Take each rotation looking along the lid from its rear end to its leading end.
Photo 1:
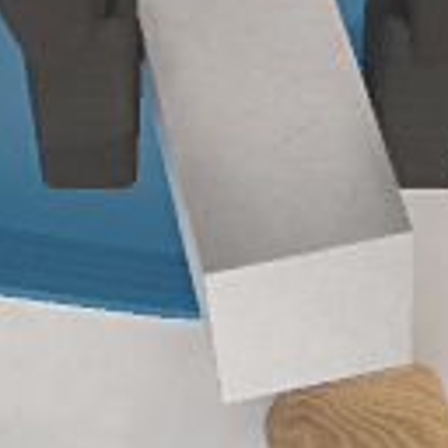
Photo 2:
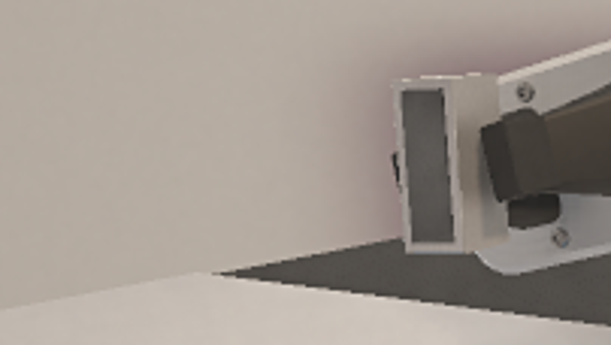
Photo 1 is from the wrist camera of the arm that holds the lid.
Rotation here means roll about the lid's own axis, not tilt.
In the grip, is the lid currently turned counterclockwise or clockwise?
counterclockwise
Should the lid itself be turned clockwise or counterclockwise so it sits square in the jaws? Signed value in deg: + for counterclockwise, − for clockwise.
-12.0
